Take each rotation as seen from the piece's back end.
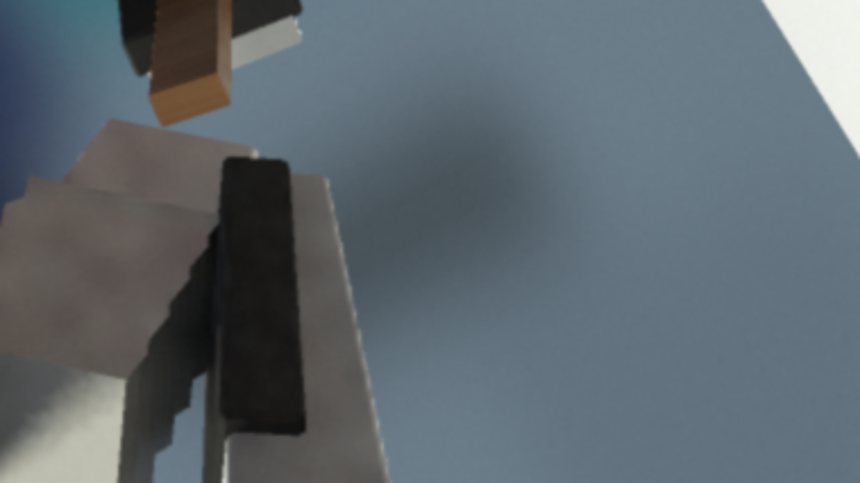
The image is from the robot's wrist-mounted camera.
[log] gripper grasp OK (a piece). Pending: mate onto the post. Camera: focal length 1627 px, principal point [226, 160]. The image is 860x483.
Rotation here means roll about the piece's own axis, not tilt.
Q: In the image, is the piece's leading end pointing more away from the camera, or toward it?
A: Away

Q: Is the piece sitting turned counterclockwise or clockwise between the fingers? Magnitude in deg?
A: 1 degree clockwise
